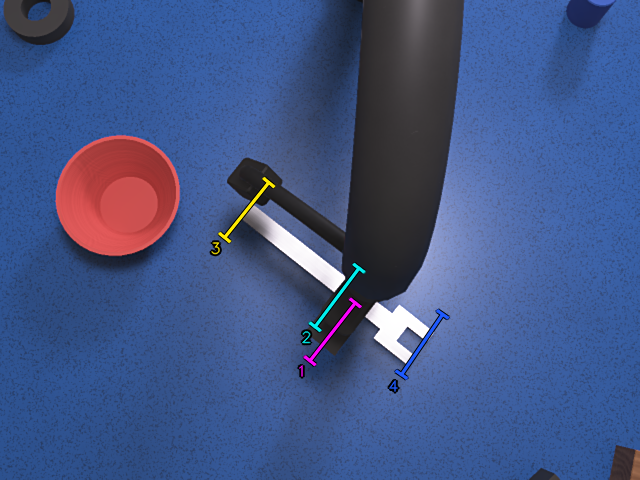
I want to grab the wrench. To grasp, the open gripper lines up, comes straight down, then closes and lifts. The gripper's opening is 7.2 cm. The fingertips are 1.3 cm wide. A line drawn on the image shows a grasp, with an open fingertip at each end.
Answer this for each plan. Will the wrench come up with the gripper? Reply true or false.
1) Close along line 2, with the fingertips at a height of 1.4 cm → false
